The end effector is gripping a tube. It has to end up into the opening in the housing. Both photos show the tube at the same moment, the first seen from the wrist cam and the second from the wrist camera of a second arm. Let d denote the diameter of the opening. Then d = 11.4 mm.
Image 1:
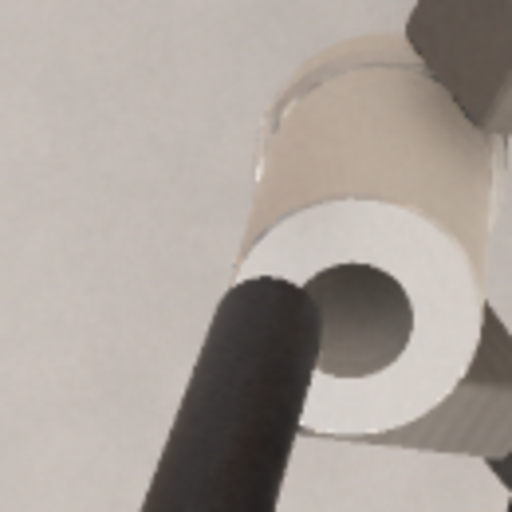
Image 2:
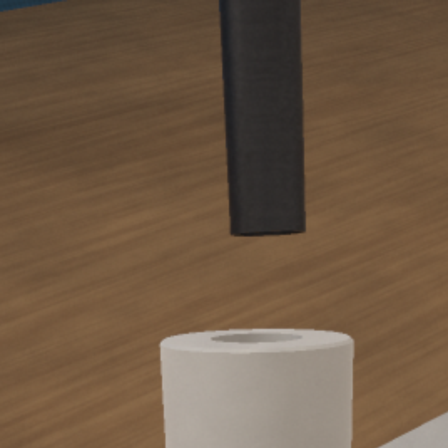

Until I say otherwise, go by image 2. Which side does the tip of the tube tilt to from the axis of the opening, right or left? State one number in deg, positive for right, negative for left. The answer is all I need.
1
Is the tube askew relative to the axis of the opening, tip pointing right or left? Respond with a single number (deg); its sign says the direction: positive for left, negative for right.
-1
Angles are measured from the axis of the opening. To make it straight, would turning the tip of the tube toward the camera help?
No
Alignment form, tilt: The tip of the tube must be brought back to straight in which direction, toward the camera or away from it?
The tip must be brought back 2° away from the camera.
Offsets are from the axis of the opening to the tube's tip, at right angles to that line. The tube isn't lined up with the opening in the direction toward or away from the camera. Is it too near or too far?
Too far
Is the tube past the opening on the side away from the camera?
Yes
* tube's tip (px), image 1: [267, 329]
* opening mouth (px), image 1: [351, 322]
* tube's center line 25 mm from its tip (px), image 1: [217, 482]
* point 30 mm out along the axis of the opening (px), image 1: [320, 493]
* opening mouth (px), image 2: [256, 337]
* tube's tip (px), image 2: [268, 233]
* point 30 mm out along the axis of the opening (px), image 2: [251, 59]
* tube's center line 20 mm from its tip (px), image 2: [261, 56]
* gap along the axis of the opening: 12 mm
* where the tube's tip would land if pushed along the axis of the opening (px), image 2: [269, 331]
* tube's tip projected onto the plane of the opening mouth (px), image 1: [282, 268]
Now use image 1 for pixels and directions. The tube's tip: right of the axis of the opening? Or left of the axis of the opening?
left
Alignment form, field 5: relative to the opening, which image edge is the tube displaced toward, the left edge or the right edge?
Left edge
